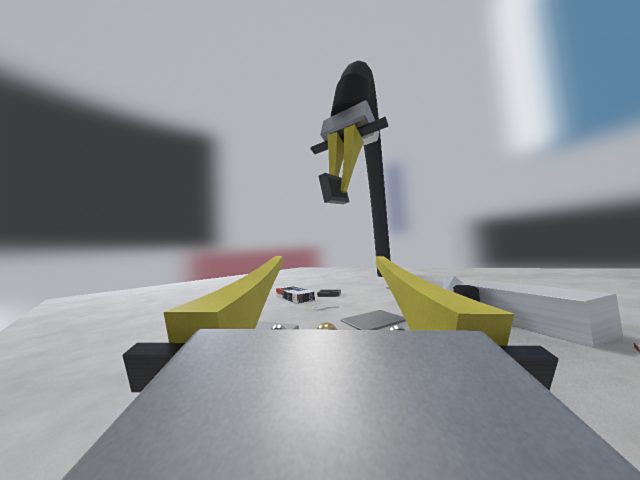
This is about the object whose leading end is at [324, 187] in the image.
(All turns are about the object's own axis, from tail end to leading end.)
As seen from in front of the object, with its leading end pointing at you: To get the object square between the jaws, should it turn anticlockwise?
No

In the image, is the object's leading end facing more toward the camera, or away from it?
Toward
